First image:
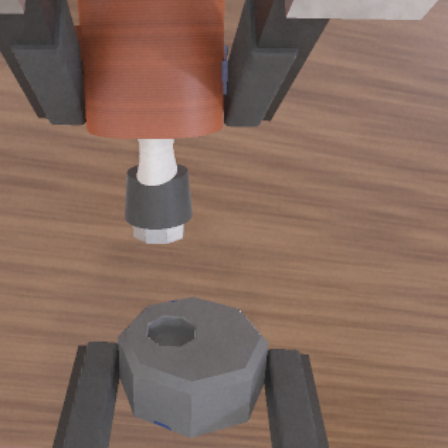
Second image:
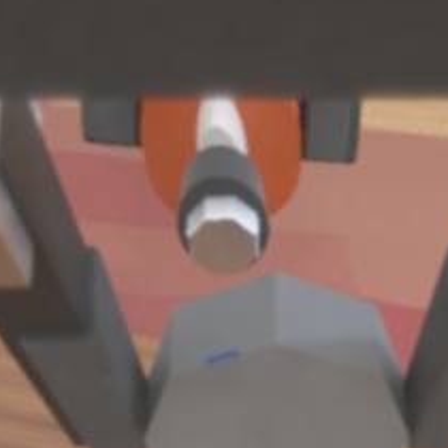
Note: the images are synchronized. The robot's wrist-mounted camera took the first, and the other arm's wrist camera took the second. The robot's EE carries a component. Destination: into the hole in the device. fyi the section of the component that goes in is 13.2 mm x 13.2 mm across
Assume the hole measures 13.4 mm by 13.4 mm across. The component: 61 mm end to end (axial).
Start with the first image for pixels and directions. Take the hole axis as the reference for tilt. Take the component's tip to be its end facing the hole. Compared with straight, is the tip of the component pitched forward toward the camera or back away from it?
The tip is pitched forward toward the camera.

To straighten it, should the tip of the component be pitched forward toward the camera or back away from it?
The tip should be pitched back away from the camera.

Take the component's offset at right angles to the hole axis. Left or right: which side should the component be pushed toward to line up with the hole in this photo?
right

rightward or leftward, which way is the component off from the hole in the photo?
leftward

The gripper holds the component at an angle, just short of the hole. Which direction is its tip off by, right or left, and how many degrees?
Right, 2 degrees
